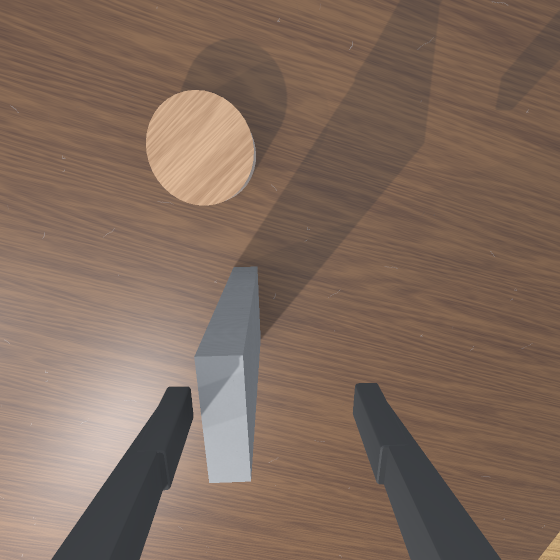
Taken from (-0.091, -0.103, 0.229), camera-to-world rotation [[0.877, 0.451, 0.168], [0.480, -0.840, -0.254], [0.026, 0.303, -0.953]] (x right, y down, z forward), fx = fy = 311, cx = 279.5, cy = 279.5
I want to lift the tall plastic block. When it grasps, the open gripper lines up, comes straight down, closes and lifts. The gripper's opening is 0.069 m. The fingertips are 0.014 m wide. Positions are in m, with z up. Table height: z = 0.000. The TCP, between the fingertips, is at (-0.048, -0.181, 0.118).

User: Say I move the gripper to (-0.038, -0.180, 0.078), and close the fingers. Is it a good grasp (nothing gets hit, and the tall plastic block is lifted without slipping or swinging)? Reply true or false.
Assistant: false
